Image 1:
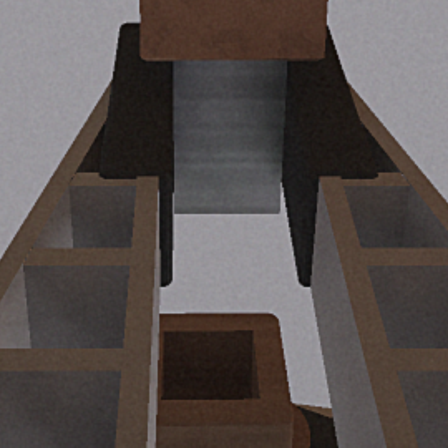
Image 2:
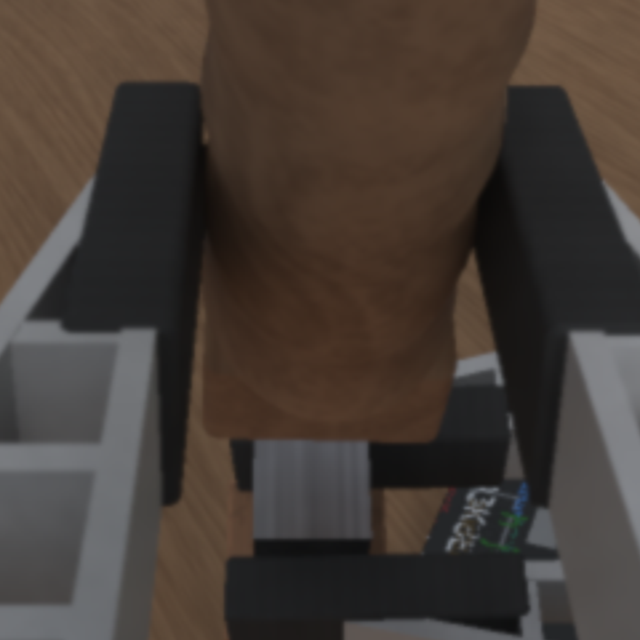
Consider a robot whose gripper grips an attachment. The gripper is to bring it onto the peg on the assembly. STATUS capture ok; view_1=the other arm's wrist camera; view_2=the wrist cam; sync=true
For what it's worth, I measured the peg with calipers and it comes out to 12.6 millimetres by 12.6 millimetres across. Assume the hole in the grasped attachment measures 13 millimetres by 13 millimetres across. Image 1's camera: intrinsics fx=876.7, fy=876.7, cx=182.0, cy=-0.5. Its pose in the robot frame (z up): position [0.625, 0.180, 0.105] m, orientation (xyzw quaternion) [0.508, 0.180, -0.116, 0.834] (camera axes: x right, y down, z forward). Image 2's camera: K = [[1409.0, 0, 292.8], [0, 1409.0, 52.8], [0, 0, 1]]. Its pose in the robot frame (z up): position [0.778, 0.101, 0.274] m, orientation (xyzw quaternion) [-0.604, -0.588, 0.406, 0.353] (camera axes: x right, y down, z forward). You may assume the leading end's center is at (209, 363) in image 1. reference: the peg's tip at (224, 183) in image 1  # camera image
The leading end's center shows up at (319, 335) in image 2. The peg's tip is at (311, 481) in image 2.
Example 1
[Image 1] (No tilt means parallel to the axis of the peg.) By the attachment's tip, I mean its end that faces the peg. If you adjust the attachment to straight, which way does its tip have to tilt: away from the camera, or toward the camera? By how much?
Toward the camera, 2 degrees

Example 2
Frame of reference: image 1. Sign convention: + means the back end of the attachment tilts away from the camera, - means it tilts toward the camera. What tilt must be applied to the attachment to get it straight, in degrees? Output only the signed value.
+2

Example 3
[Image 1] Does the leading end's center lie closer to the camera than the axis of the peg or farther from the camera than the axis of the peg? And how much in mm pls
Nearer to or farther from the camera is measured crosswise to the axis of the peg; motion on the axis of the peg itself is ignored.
Closer, 0.1 mm

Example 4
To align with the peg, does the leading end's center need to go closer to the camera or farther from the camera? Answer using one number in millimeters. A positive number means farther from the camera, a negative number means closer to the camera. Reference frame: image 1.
0.1

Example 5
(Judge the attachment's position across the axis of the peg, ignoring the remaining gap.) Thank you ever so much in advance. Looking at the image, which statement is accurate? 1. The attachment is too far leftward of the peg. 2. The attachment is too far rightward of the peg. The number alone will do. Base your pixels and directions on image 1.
1

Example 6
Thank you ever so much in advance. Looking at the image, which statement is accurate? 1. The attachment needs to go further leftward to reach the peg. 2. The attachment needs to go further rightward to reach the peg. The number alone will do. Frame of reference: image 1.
2

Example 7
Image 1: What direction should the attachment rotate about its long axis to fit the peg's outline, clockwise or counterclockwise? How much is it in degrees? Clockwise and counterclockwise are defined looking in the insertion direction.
0°

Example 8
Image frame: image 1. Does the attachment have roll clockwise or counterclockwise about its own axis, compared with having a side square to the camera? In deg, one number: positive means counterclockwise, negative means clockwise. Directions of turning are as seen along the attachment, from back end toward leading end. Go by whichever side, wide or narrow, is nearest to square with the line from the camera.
-2
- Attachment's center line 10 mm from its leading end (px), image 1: (208, 419)
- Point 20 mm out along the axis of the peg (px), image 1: (221, 310)
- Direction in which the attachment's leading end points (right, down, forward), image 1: [0.00, -0.94, -0.34]
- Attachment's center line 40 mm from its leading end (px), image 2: (355, 62)
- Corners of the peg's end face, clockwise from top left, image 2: (254, 426), (367, 427), (371, 538), (252, 538)
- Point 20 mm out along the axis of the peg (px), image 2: (316, 396)
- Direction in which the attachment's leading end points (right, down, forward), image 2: [-0.05, 0.64, 0.76]
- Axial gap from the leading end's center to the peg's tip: 29.0 mm
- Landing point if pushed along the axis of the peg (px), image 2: (311, 467)
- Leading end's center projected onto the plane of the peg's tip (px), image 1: (212, 184)
